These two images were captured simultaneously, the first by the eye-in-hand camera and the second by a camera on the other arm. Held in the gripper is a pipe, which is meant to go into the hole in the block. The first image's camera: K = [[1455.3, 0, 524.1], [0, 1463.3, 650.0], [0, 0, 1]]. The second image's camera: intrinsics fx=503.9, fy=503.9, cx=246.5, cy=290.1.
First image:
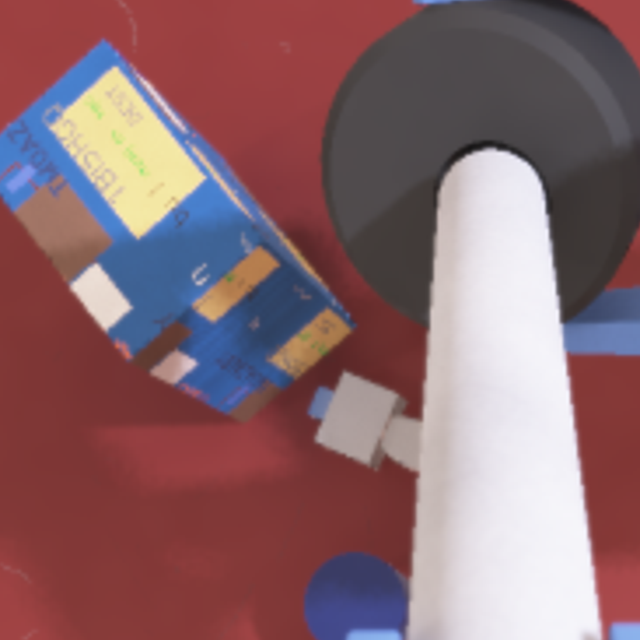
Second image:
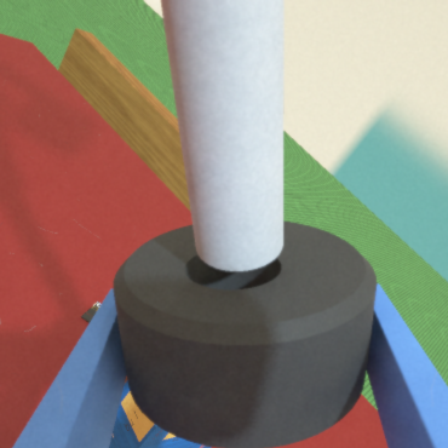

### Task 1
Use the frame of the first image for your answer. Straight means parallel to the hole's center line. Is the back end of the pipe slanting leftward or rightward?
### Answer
It slants rightward.
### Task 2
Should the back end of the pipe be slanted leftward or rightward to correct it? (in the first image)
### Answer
It should be slanted leftward.
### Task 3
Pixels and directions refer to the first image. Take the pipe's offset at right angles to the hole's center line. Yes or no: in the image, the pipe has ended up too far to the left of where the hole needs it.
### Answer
No
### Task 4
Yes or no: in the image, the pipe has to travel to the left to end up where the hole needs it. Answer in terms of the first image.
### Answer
Yes
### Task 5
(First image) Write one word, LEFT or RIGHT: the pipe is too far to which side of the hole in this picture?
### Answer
RIGHT
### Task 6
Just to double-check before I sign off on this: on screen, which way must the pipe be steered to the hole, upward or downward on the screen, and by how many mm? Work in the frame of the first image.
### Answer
Downward, 1 mm
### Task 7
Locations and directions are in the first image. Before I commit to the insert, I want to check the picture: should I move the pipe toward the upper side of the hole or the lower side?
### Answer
Move it toward the lower side in the picture.
